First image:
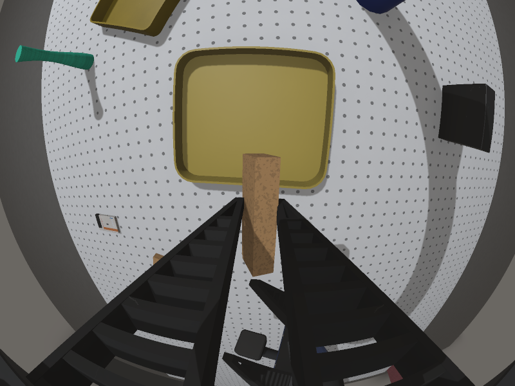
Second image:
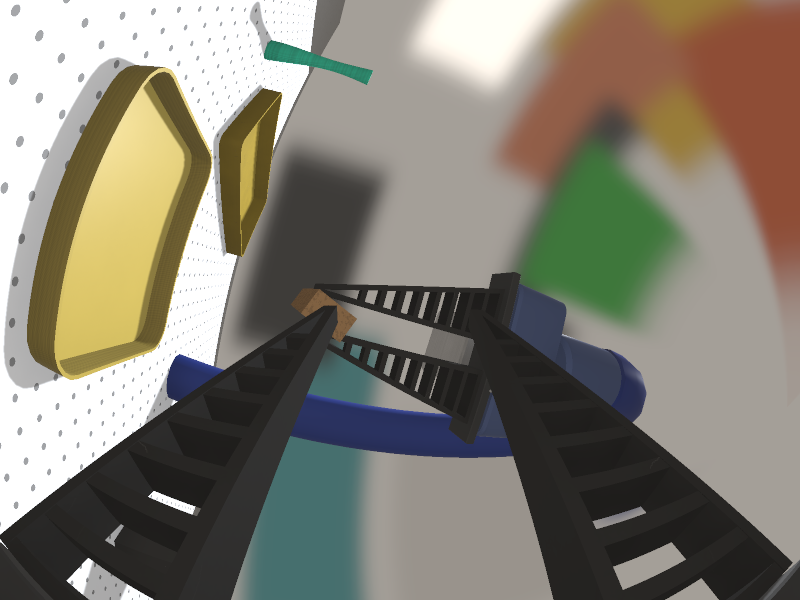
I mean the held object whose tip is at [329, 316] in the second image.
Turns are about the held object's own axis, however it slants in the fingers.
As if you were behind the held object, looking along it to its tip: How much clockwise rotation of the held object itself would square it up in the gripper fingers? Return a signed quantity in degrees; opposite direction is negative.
21
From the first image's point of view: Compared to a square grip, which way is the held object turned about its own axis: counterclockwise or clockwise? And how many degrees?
counterclockwise, 21°
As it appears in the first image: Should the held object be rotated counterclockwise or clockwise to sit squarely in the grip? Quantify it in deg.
clockwise, 21°
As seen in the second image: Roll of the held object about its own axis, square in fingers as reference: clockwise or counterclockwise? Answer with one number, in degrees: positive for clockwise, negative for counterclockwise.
21
